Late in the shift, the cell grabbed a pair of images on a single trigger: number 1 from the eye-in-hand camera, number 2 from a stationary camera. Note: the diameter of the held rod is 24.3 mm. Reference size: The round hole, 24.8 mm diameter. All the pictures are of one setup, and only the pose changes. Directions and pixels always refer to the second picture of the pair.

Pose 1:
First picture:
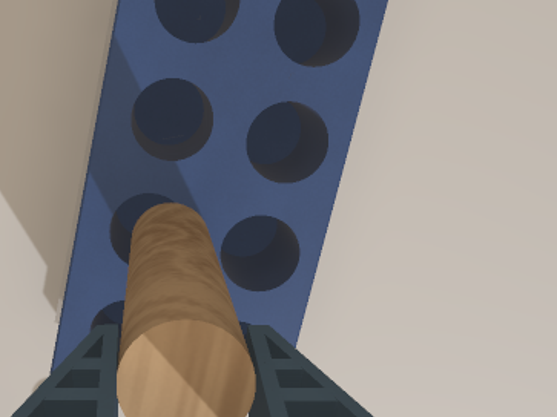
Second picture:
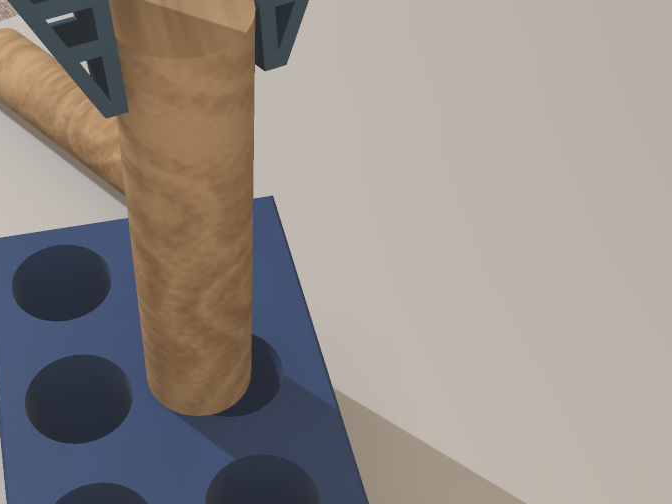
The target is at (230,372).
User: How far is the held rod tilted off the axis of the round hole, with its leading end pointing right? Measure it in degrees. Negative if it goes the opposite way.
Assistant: 0
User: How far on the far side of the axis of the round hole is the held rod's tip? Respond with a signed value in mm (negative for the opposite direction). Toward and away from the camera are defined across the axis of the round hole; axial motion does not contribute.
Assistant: 0.2
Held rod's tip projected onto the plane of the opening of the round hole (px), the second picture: (199,372)
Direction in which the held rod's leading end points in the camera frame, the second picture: [0.02, 0.59, 0.81]

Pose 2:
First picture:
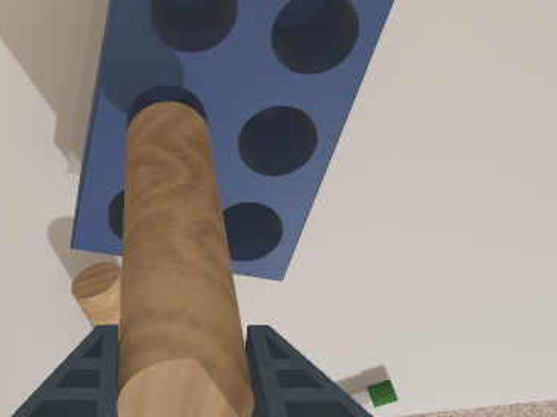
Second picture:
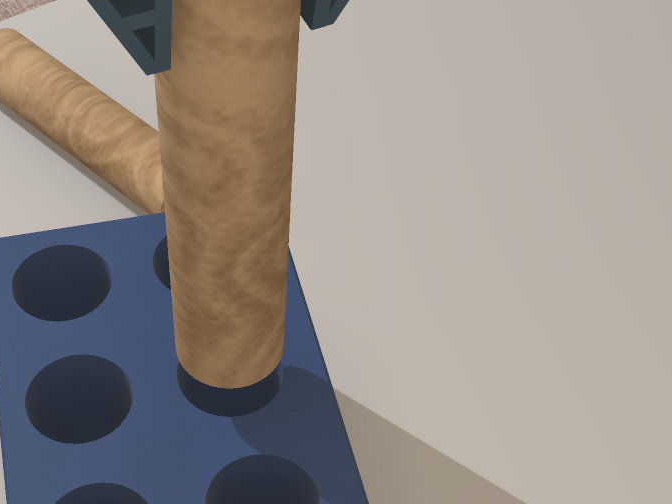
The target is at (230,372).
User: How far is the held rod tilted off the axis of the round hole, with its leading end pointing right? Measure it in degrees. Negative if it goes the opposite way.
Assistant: 0
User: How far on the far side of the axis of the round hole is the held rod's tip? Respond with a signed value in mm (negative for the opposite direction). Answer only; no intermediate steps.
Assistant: 0.0
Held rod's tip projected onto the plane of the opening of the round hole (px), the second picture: (230,372)
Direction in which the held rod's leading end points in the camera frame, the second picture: [0.02, 0.59, 0.81]

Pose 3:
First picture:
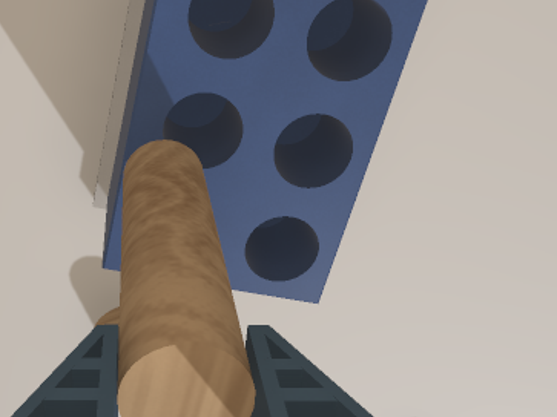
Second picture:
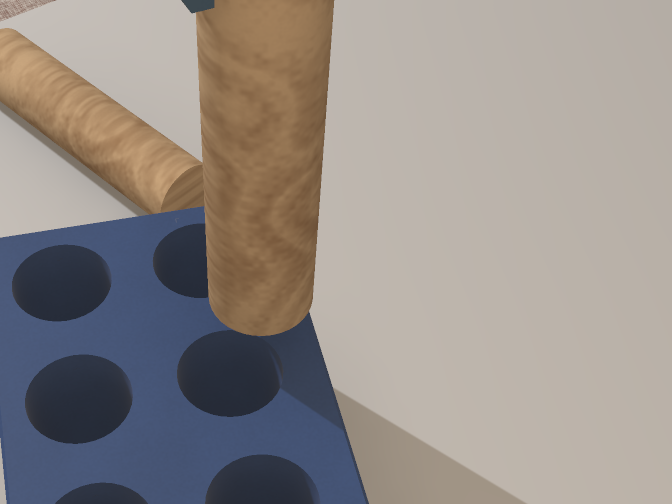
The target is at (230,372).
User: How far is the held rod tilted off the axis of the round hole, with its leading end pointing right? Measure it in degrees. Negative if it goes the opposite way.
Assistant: 0
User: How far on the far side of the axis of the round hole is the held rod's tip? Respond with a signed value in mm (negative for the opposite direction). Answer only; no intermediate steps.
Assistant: 15.1
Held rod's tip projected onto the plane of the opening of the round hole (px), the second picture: (260,321)
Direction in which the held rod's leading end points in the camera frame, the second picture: [0.02, 0.59, 0.81]

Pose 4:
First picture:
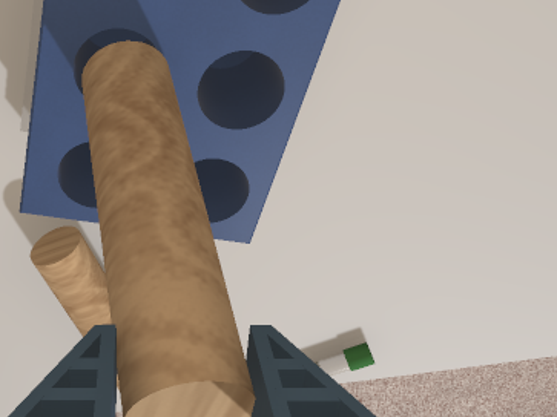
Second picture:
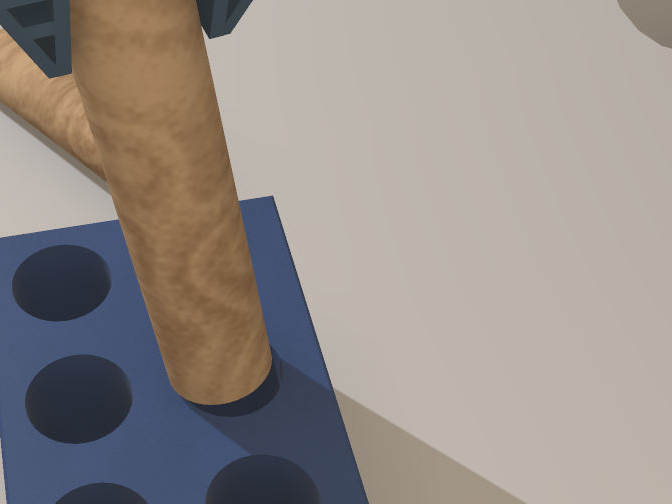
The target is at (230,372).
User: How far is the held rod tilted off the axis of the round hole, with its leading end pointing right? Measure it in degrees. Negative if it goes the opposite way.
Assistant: 9
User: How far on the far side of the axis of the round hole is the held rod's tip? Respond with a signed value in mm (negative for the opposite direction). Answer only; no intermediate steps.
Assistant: 0.1
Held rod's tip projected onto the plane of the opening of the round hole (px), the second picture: (219,372)
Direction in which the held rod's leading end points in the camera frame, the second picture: [0.18, 0.68, 0.71]

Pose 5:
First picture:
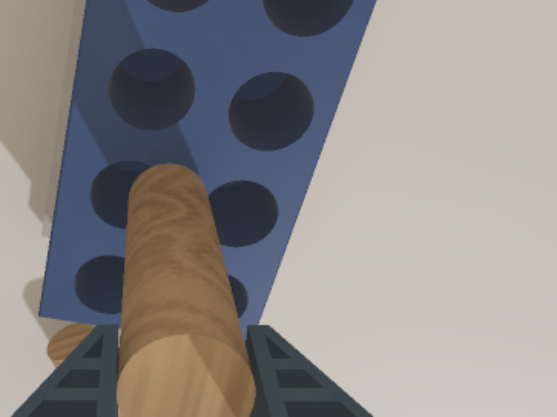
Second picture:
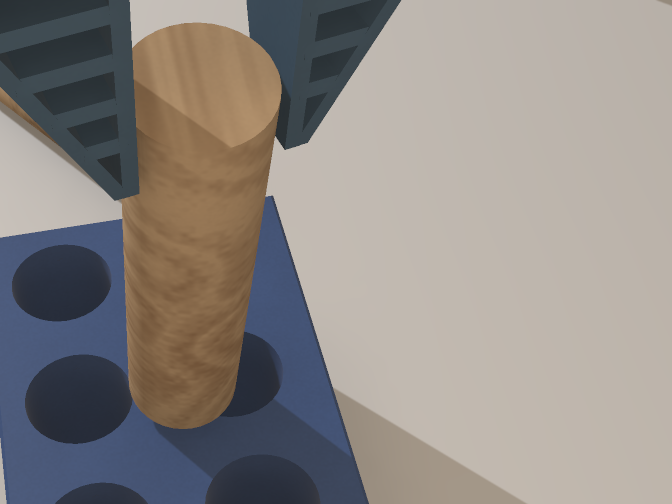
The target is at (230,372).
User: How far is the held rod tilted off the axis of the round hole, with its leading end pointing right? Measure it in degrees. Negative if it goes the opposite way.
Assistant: -4
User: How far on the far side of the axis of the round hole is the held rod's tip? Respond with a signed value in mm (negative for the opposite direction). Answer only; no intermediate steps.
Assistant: -4.6
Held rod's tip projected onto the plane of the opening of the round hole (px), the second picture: (183,390)
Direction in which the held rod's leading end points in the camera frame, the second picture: [-0.05, 0.45, 0.89]
